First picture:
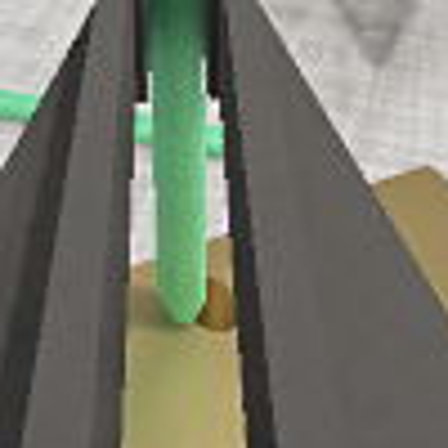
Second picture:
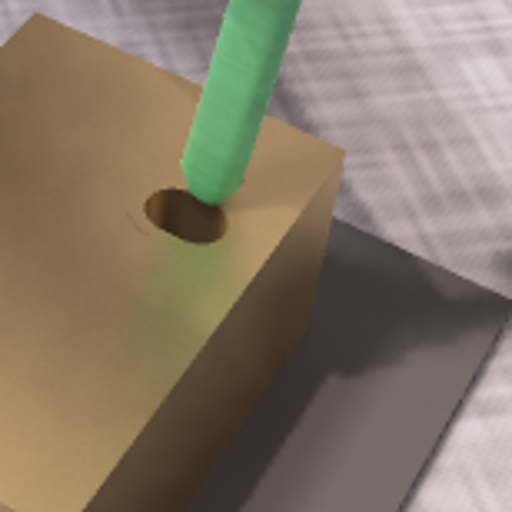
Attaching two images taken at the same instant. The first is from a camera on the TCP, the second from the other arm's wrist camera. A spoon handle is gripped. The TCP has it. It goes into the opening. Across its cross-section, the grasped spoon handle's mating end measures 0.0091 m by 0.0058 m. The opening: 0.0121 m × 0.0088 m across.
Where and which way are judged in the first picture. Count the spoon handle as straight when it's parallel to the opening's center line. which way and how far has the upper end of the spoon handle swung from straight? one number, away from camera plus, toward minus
+3.3°
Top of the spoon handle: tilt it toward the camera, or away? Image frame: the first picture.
Toward
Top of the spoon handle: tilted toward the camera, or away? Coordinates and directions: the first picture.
Away
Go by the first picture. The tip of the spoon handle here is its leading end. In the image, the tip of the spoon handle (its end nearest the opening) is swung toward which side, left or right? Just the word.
right
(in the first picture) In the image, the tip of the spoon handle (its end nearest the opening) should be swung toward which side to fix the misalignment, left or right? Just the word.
left
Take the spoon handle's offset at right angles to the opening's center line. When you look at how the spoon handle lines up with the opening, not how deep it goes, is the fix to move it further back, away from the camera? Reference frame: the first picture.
Yes
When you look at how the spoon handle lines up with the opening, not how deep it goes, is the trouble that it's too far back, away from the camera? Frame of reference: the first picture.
No
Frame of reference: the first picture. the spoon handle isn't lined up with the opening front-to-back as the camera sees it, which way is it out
forward, toward the camera
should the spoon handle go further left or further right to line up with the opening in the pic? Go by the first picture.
further right
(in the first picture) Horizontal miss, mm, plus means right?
-4.4 mm
